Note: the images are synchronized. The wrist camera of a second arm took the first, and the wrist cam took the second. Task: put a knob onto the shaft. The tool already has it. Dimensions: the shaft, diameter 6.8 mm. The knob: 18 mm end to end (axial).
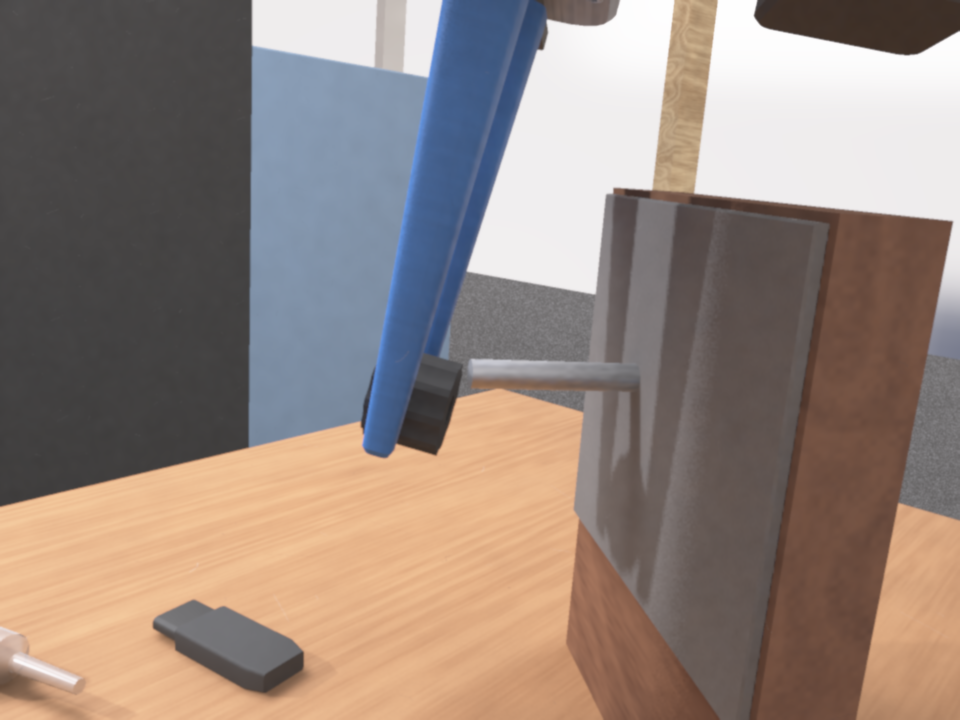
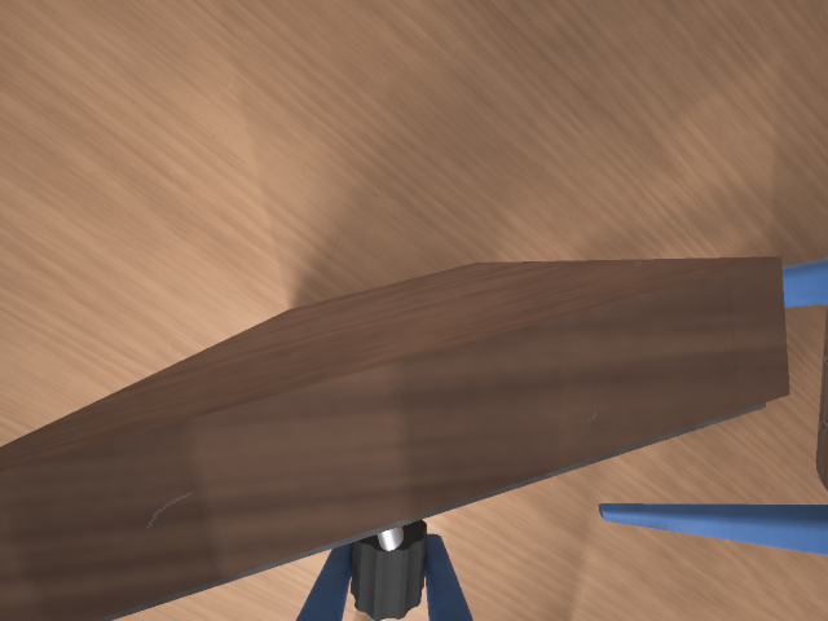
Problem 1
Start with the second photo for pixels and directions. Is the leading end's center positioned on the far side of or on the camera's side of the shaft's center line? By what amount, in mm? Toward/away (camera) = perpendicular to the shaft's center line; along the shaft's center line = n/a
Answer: far side, 9 mm

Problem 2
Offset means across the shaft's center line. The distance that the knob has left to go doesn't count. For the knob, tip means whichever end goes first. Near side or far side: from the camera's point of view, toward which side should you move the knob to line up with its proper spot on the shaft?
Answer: Near side

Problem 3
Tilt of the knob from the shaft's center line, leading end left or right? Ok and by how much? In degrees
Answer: right, 20 degrees

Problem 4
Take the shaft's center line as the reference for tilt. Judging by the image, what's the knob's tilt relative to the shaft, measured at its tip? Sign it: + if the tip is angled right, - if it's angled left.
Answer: 20°

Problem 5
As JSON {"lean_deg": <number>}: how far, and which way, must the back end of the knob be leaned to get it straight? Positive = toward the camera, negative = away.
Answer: {"lean_deg": -7}

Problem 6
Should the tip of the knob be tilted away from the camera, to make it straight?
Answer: No
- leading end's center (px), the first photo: [449, 409]
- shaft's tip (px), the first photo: [470, 373]
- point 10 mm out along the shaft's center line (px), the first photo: [427, 372]
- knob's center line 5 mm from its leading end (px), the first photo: [429, 403]
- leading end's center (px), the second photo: [391, 525]
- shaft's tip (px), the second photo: [392, 538]
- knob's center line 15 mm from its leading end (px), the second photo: [388, 576]
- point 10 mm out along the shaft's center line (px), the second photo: [400, 568]
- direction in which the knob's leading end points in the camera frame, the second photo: [0.05, -1.00, 0.06]
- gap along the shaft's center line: 4 mm
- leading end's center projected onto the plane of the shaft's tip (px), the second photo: [387, 514]
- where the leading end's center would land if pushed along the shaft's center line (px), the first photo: [466, 410]

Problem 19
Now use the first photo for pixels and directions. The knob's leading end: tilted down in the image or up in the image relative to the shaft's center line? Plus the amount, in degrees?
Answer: down, 15 degrees

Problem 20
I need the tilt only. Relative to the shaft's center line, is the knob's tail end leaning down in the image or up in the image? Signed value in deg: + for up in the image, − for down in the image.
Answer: +15
